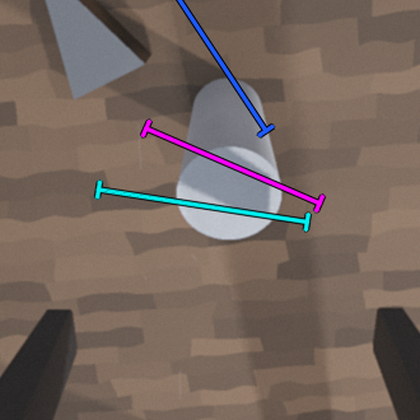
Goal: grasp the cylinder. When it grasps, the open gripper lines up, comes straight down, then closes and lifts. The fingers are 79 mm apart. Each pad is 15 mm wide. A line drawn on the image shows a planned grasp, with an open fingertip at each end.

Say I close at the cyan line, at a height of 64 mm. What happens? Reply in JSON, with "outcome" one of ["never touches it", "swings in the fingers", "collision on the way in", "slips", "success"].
{"outcome": "slips"}
